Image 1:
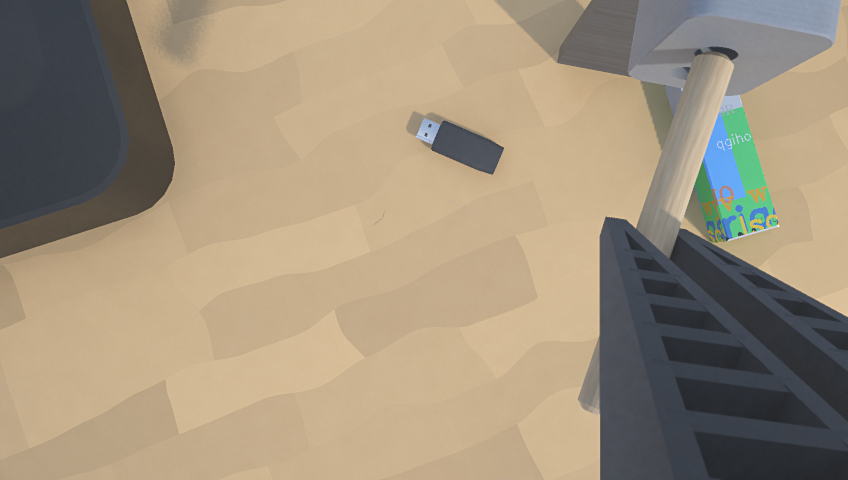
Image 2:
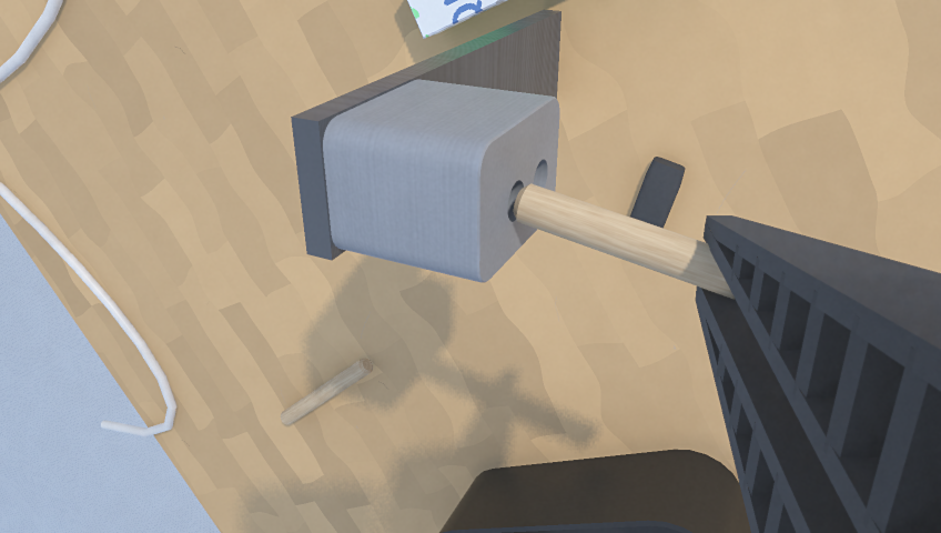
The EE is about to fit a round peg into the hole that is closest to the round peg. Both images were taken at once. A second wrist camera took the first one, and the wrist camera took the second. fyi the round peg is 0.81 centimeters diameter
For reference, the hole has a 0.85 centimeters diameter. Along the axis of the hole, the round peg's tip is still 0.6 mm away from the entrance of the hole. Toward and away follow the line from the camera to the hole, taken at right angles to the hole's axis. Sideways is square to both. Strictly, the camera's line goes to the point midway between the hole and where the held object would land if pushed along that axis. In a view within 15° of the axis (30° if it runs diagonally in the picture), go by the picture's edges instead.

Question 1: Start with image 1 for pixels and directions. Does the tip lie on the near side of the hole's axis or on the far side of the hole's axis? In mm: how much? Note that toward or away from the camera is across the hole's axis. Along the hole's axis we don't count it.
far side, 0.2 mm
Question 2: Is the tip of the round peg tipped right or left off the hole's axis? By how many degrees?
right, 9°
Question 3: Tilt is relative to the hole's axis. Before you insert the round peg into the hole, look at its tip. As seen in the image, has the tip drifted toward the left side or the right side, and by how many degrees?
The right side, 9 degrees
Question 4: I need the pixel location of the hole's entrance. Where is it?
(716, 54)
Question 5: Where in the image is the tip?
(715, 57)
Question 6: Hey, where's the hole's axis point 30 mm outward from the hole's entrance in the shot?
(693, 197)
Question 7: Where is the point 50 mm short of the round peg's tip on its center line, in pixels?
(637, 286)
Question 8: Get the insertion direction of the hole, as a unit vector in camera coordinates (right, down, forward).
[0.18, -0.98, 0.06]
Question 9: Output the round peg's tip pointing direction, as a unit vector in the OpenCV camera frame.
[0.34, -0.94, 0.05]
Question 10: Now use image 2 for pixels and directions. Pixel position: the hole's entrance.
(516, 201)
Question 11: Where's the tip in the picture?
(519, 201)
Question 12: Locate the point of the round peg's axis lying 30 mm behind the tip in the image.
(664, 251)
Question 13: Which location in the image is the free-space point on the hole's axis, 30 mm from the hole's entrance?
(666, 229)
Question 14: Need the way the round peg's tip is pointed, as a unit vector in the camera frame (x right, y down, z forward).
[-0.89, -0.34, 0.30]
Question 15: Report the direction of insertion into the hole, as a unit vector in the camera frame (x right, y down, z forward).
[-0.90, -0.21, 0.39]
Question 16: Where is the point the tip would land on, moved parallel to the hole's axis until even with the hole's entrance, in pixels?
(516, 200)
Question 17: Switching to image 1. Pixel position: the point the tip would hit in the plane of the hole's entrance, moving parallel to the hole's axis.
(715, 54)
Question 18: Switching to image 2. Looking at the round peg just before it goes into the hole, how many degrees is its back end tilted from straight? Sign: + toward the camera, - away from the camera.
-4°
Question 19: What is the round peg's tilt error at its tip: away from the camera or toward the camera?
The tip is off by 4° toward the camera.
